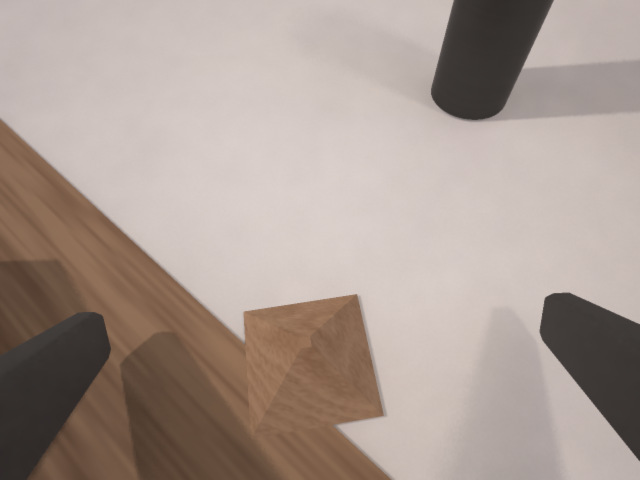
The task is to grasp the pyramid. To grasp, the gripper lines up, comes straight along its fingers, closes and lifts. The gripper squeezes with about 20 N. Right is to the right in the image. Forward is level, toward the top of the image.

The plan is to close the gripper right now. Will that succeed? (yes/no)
no
